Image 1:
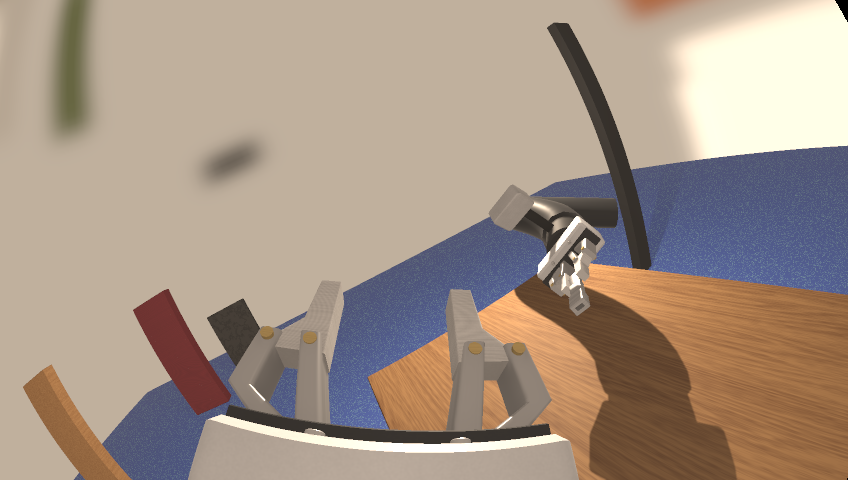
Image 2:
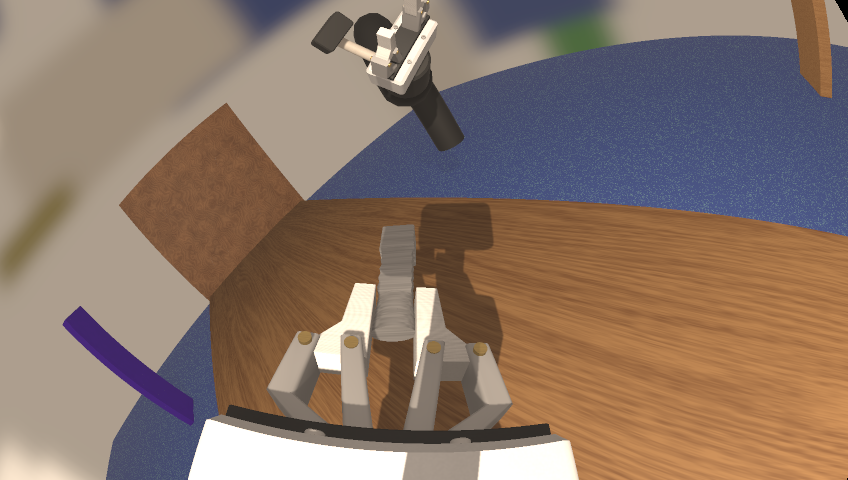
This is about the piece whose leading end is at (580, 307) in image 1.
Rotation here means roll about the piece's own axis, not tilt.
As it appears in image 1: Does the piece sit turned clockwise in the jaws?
Yes
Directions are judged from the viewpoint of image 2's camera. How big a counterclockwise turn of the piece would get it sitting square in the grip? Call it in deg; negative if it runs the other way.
-10
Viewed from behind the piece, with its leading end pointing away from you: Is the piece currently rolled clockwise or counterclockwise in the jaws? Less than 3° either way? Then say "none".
Counterclockwise
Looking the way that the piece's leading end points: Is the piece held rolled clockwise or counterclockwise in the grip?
Counterclockwise
